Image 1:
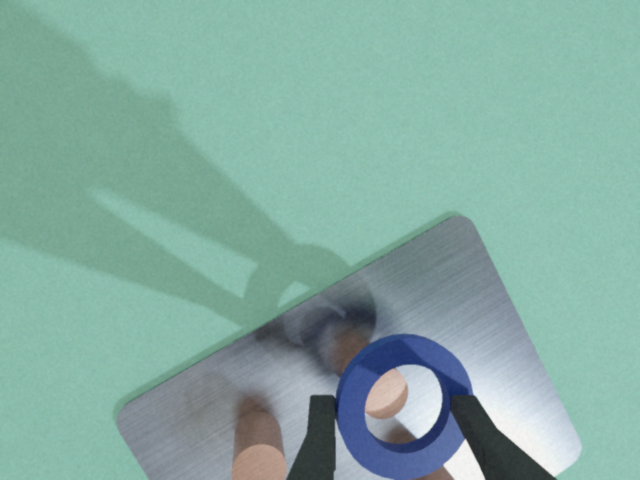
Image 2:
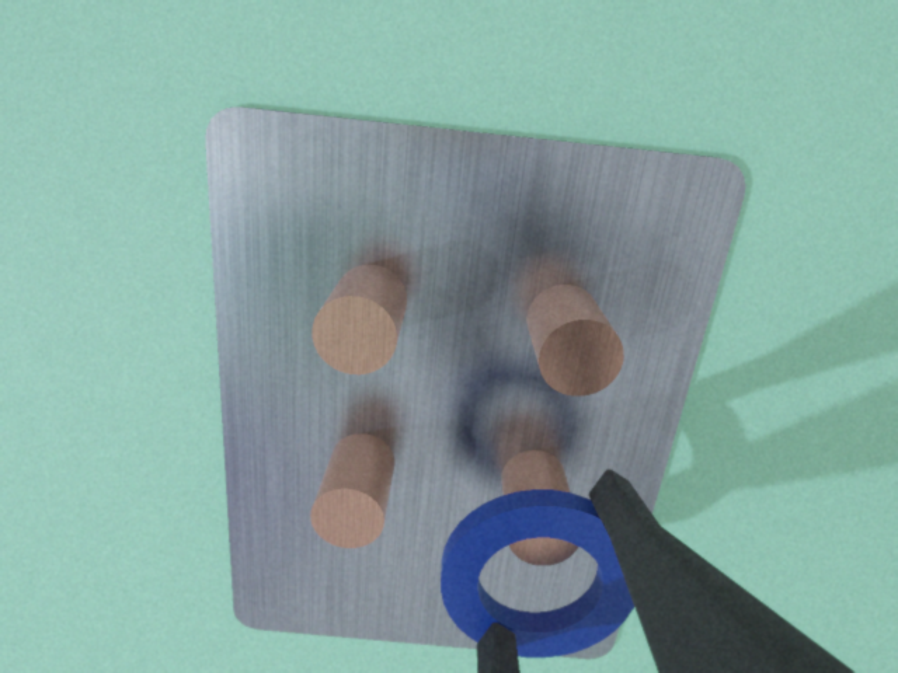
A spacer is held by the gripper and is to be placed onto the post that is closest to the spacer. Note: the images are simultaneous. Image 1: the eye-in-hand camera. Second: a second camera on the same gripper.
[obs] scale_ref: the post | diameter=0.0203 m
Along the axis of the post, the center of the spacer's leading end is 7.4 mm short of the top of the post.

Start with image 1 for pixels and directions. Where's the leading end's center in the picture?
(401, 401)

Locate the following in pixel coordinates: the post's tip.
(383, 393)

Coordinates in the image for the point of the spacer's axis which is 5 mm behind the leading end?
(406, 407)

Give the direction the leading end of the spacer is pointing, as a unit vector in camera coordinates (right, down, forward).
[-0.17, -0.03, 0.99]

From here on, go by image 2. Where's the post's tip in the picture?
(544, 537)

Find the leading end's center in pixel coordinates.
(537, 567)

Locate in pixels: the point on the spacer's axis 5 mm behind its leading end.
(539, 581)

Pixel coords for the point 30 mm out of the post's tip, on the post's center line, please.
(562, 629)

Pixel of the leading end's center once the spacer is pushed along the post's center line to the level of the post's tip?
(533, 547)

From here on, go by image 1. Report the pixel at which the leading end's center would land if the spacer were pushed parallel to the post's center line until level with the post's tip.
(394, 393)

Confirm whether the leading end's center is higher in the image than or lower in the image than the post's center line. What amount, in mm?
Lower, 0.3 mm

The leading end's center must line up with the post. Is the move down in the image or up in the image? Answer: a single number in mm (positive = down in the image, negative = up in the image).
-0.3

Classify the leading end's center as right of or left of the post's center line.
Right

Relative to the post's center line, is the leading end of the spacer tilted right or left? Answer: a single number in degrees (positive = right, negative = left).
0.0

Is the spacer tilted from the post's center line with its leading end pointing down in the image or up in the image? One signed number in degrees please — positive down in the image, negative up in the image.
0.0

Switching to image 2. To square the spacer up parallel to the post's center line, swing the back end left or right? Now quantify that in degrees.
0.0°
